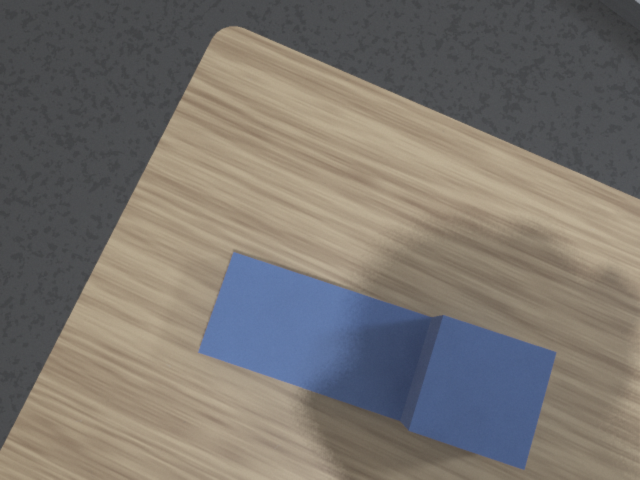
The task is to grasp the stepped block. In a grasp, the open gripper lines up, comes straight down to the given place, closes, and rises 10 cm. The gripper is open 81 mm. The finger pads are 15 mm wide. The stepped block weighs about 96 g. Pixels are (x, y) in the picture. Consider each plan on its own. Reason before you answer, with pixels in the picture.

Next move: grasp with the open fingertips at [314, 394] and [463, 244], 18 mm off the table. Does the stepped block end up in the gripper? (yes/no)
Way in: clear.
Between the pads: nothing. They close 4 mm to the side of it.
Answer: no

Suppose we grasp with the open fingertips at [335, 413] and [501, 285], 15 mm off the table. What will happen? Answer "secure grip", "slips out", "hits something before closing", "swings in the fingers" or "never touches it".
Way in: clear.
The fingers overlap it by 23 mm from their tips.
They meet a corner or a slope.
That's too steep for friction to hold.
Answer: slips out
